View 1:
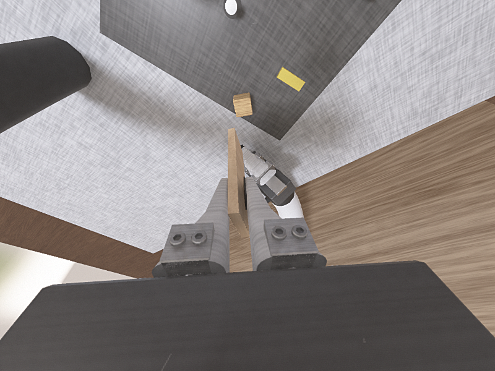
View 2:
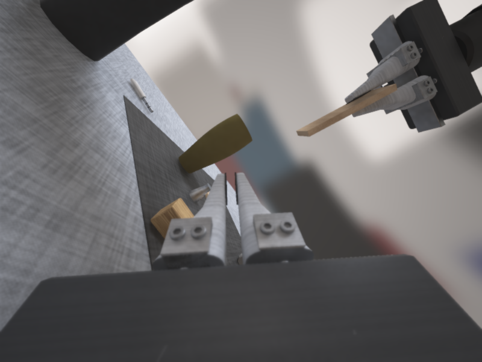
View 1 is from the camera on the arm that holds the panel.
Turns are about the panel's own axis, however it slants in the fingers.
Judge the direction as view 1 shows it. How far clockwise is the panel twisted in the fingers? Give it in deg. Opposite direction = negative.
-14.5
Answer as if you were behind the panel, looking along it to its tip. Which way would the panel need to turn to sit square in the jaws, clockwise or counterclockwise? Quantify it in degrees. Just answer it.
14.5° clockwise
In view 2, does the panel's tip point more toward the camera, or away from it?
Toward
